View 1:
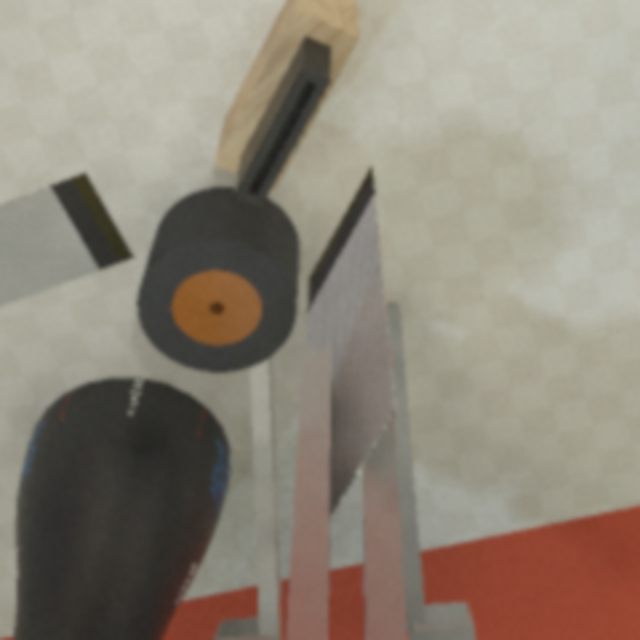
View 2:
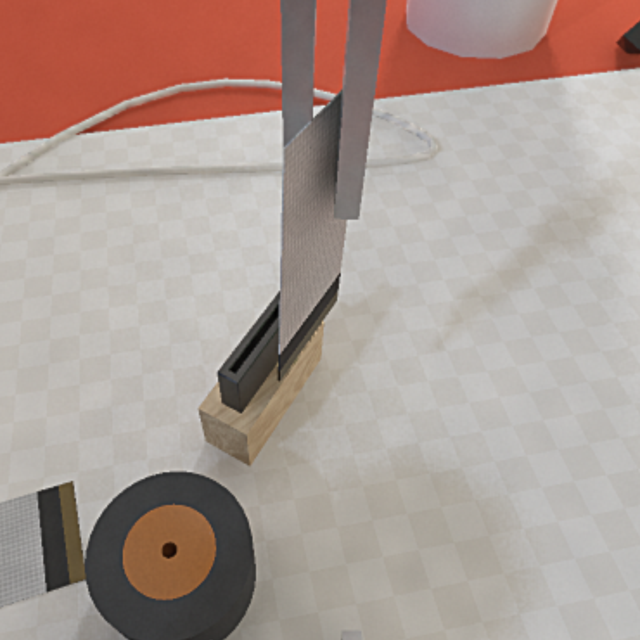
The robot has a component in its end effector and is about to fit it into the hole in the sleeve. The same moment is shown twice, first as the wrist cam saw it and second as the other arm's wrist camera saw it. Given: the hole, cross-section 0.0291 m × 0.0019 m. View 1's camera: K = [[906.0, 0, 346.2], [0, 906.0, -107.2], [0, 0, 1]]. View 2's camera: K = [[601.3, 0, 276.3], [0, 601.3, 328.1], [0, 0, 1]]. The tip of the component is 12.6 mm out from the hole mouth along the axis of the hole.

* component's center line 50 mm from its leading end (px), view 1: (346, 430)
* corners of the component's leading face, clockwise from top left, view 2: (334, 301), (335, 302), (281, 379), (279, 378)
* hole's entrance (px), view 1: (281, 140)
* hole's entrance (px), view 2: (262, 330)
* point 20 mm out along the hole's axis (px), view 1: (275, 199)
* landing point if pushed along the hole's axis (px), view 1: (339, 185)
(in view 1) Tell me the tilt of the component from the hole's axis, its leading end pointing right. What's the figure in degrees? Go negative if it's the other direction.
-1
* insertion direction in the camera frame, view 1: [-0.01, -0.28, 0.96]
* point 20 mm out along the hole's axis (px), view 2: (260, 280)
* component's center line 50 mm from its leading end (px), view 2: (324, 155)
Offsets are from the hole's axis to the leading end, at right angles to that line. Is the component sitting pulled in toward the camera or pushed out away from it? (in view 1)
Pushed out away from the camera, 10 mm.
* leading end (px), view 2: (309, 338)
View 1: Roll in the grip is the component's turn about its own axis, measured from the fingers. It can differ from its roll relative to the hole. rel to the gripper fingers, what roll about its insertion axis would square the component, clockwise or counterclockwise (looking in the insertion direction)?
counterclockwise
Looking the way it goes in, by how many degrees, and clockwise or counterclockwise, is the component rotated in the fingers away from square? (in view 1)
It's rotated 26° clockwise away from square.
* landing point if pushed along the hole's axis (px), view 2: (307, 368)
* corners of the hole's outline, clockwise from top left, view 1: (308, 81), (316, 85), (255, 196), (247, 193)
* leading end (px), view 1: (340, 223)
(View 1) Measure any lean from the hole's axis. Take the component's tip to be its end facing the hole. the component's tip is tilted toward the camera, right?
no
